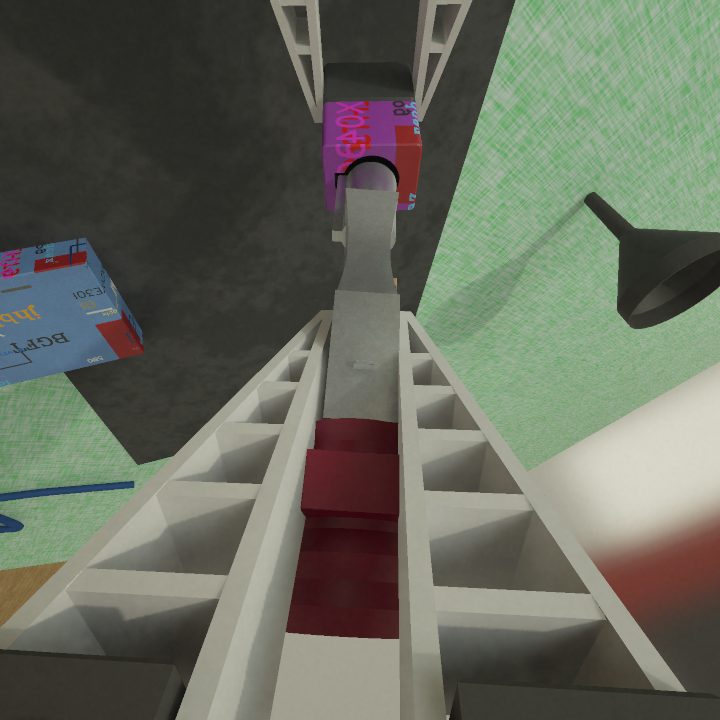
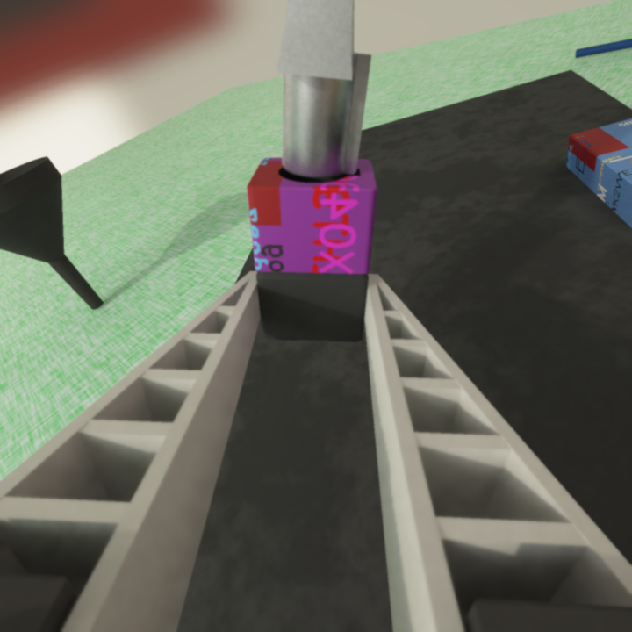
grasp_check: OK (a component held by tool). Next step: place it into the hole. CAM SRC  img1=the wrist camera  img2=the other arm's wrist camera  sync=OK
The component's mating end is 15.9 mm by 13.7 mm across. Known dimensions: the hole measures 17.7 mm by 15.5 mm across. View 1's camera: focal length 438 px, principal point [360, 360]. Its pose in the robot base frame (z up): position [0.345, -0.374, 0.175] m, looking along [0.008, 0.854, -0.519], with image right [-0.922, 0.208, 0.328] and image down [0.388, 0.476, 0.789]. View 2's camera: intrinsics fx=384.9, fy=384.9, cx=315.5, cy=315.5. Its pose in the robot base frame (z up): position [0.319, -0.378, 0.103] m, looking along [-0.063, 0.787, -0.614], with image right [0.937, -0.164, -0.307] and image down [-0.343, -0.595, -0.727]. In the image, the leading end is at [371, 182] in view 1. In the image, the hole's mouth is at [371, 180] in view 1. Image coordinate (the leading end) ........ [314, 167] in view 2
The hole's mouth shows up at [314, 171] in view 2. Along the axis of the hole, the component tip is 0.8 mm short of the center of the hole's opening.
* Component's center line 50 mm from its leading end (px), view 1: [363, 336]
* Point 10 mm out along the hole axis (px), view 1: [372, 206]
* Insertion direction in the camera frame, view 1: [-0.02, -0.87, 0.49]
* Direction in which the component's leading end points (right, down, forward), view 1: [0.05, -0.87, 0.50]
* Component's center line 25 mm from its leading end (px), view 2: [323, 21]
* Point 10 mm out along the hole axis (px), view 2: [313, 120]
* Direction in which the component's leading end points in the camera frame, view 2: [-0.07, 0.79, 0.61]
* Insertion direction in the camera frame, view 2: [0.00, 0.80, 0.60]
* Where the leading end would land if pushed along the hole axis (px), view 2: [314, 171]
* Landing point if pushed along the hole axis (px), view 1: [371, 180]
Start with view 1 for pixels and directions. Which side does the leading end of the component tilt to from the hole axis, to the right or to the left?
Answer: Right
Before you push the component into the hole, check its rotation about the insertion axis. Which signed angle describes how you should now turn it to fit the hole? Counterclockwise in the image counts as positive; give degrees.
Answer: +2.9°
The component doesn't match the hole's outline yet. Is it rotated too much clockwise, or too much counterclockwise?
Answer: It's rotated too much clockwise.
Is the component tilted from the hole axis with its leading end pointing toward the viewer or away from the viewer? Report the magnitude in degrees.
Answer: Away, 0.6°
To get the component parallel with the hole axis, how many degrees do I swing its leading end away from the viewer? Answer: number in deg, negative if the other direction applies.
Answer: -0.6
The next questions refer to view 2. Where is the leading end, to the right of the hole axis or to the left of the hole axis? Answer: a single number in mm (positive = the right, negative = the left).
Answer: 0.0
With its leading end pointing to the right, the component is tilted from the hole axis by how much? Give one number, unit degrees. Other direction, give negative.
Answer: -4.0
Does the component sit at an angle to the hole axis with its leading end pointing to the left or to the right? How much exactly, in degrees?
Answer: Left, 4.0°
